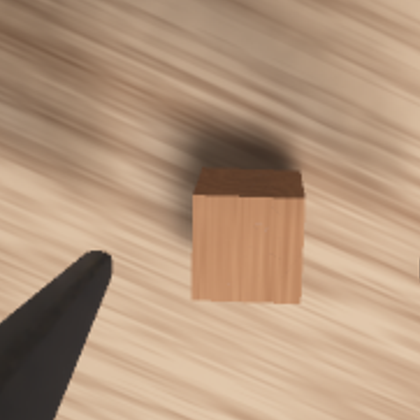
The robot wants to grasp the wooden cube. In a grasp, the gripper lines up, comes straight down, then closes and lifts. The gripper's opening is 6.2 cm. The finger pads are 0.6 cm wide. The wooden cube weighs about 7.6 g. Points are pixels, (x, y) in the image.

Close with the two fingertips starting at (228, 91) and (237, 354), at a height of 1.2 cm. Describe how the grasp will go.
It's held firmly, and lifts cleanly.
